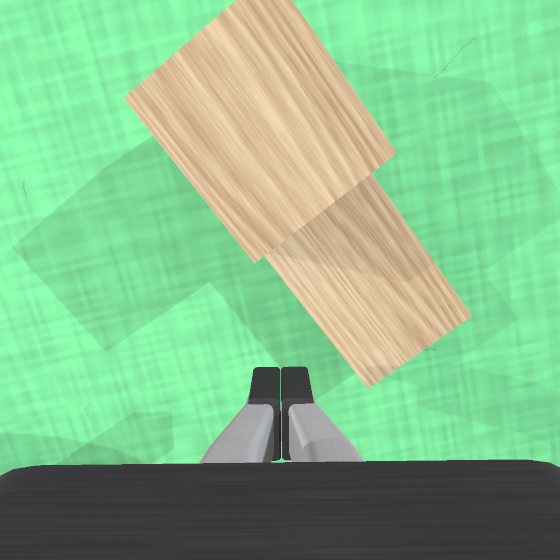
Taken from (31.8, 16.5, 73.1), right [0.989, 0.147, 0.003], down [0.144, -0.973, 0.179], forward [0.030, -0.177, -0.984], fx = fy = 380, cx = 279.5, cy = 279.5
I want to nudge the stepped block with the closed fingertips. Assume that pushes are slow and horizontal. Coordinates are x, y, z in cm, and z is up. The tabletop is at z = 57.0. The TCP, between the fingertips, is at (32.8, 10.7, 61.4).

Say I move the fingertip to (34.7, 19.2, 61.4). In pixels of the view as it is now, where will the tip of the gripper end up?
(389, 133)

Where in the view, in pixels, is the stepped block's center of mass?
(298, 189)

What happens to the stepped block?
It slides, and turns counterclockwise by about 10° (seen from above).

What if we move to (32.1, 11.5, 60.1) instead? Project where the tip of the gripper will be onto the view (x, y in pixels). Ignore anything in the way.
(264, 352)
